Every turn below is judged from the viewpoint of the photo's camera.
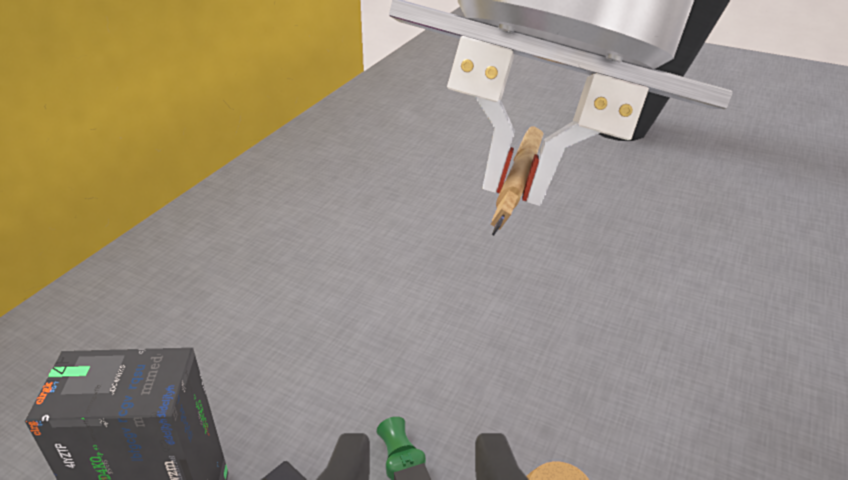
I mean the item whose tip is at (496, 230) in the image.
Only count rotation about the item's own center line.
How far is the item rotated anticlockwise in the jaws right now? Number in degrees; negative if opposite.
-15
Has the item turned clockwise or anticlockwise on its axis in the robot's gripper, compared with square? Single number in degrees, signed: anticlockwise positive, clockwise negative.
-15
